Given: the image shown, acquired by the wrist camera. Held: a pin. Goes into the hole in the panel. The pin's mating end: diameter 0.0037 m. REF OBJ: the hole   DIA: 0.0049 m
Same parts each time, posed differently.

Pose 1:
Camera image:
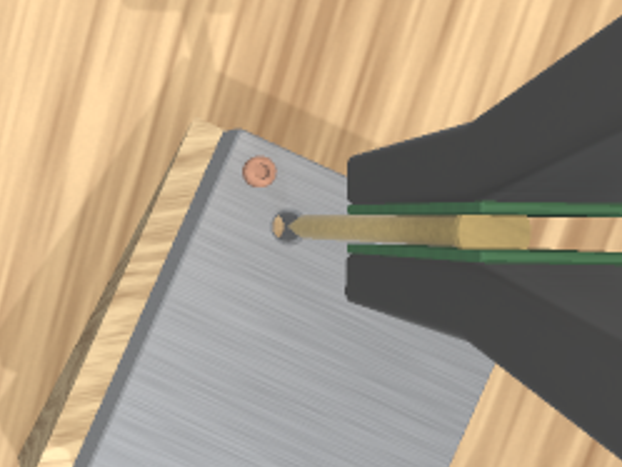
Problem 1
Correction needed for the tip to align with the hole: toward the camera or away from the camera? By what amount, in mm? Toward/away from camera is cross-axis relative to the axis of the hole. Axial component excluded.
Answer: away, 0.5 mm

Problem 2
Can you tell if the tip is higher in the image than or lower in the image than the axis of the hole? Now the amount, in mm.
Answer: higher, 0.1 mm

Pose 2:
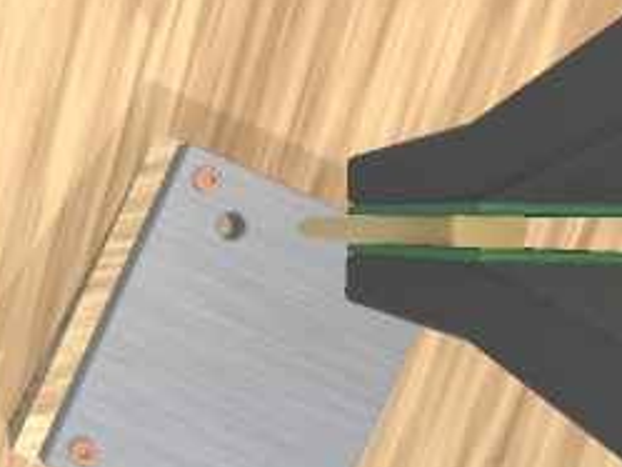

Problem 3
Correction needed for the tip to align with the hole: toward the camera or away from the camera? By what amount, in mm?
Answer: 0.0 mm

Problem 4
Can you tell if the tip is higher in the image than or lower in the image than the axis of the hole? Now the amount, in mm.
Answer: 0.0 mm

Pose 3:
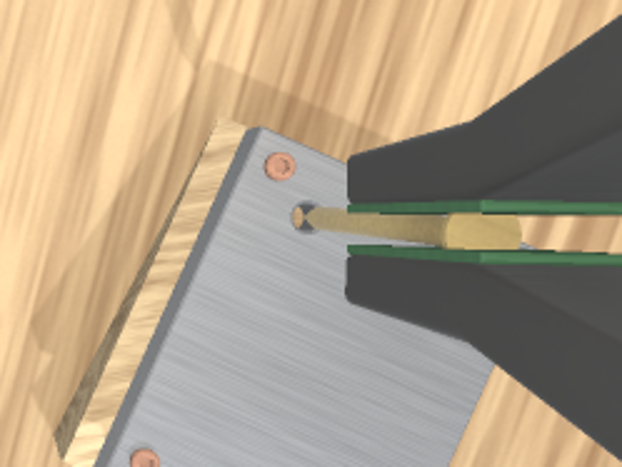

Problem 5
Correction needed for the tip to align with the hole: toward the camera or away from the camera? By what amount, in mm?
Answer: away, 6.3 mm

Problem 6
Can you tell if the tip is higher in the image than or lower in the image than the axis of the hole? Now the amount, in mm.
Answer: higher, 0.1 mm
